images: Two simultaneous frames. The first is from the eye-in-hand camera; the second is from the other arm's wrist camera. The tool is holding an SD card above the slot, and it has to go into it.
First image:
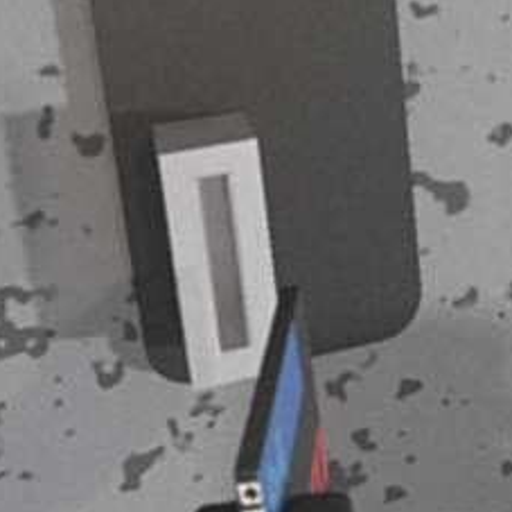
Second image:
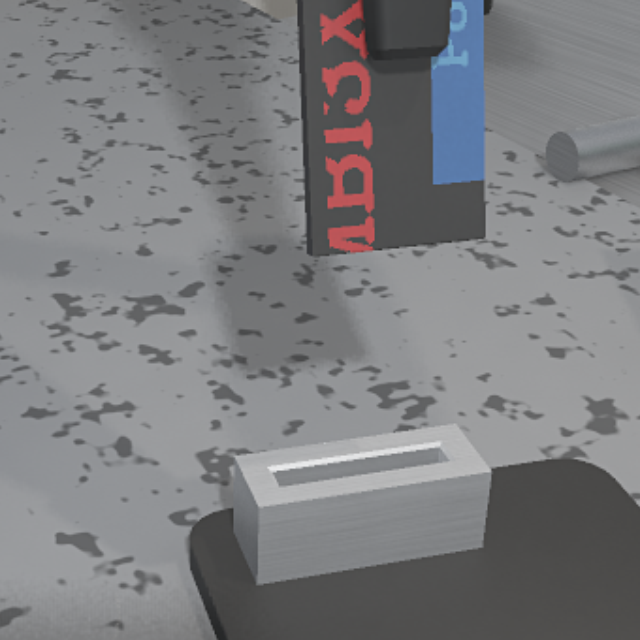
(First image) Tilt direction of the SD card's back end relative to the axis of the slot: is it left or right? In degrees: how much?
16° left
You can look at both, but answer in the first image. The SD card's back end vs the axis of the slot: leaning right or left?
Left
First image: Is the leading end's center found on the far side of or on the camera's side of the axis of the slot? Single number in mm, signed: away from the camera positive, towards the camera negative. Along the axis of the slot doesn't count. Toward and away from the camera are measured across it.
-0.3
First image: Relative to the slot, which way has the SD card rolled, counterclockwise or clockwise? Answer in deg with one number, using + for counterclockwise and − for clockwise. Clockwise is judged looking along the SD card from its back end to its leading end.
2
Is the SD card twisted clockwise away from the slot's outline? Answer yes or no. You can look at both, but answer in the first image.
No
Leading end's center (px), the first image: (306, 387)
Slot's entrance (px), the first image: (224, 266)
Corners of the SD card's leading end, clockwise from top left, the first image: (280, 286), (300, 284), (330, 484), (311, 486)
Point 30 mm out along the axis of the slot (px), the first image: (257, 374)
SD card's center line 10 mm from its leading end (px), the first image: (296, 442)
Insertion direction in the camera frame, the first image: [-0.29, -0.20, 0.94]
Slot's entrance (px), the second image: (361, 463)
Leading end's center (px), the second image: (397, 246)
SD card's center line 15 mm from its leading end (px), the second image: (394, 130)
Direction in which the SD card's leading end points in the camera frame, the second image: [0.06, 0.97, 0.24]
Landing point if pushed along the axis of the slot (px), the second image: (379, 479)
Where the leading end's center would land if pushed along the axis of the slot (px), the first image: (255, 253)
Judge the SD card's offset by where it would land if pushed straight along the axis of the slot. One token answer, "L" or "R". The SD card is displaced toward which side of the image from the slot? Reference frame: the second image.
R
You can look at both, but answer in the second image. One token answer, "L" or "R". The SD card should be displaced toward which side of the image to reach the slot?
L
